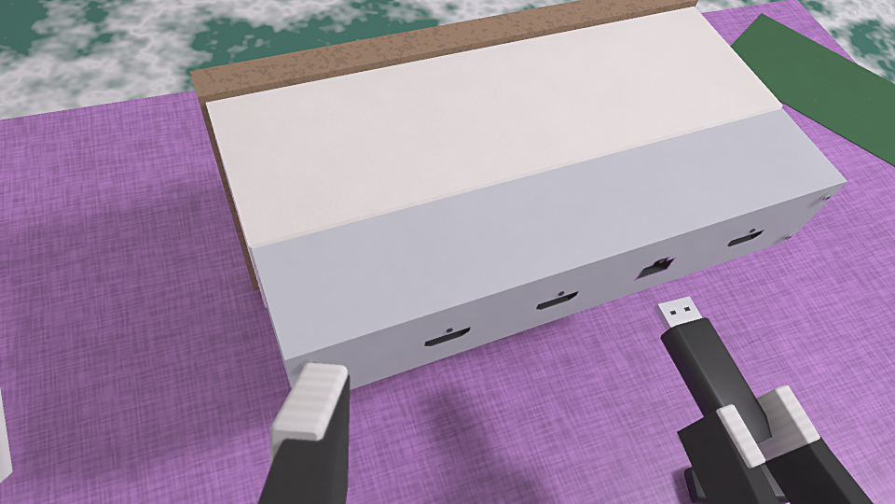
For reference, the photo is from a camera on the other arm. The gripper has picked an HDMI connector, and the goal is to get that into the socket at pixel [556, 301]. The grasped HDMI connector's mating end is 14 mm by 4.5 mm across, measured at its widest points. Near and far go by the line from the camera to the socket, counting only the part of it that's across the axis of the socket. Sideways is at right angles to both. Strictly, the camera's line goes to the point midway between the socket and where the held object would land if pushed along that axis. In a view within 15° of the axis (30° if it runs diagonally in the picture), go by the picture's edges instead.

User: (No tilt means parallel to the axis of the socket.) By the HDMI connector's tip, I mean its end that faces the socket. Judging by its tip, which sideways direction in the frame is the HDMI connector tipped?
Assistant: Right
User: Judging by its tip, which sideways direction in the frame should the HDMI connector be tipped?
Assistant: Left
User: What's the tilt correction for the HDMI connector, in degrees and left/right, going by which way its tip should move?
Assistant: 2.7° left
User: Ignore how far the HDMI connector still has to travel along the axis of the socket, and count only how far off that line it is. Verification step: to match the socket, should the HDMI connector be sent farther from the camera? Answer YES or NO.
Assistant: NO
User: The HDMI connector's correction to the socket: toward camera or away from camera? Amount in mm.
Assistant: Toward camera, 30.0 mm.
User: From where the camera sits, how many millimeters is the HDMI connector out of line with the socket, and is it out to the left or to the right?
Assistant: 30.0 mm, to the right
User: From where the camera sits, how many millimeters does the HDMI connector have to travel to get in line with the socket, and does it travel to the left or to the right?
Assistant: 30.0 mm, to the left
